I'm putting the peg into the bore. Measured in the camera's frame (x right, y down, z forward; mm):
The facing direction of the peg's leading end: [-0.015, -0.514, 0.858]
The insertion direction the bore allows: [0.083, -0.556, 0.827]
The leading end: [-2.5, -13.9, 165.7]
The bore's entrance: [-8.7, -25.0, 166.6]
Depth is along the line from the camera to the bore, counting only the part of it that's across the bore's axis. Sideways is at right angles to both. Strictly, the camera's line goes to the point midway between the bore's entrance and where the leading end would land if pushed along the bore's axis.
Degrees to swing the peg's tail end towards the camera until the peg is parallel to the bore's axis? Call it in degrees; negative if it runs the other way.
-4
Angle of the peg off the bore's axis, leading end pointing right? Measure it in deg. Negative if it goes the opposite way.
-5
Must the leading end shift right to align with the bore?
no
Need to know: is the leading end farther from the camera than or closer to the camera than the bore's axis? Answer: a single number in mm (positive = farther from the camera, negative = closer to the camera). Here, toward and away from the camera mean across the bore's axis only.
6.8
